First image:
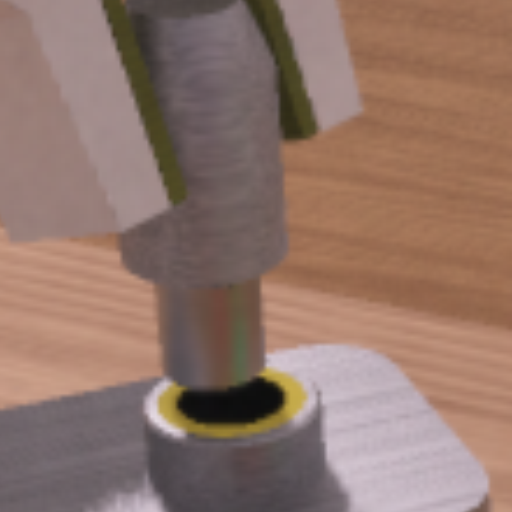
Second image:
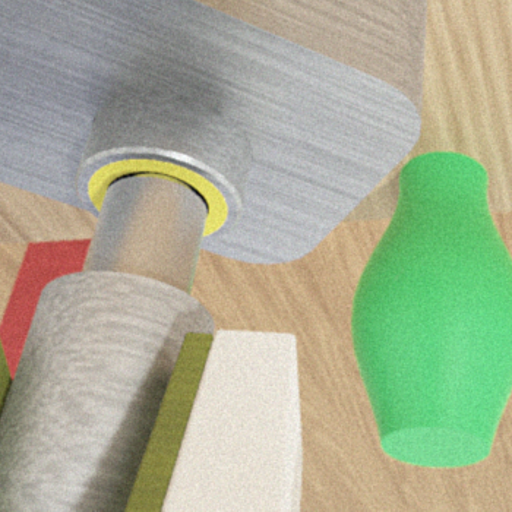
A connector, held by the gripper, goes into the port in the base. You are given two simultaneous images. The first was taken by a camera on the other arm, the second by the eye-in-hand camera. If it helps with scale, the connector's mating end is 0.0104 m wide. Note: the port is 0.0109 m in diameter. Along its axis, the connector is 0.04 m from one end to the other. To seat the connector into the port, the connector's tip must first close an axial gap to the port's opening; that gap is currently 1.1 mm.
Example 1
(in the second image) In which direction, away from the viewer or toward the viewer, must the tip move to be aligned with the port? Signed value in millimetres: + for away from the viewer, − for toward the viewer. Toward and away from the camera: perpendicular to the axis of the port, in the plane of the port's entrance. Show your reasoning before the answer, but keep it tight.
The second image: tip at [159, 194], port at [158, 201]
The first image: tip at [215, 378], port at [231, 400]
Let g be the gap along the axis, d the offset away from the second image's camera, and s the offset to the right in the second image
s ≈ -0.1 mm
In the second image it looks -0.7 mm out along the axis: 0.84 g + 0.54 d = -0.7
In the first image it looks 2.3 mm out along the axis: 0.88 g - 0.42 d + 0.21 s = 2.3
Solving: g = 1.2 mm, d = -3.1 mm
So: 3.1
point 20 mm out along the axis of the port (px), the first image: [216, 216]
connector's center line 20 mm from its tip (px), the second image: [113, 375]
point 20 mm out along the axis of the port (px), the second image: [113, 377]
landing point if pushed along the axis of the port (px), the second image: [162, 185]
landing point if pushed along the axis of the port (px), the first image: [216, 388]
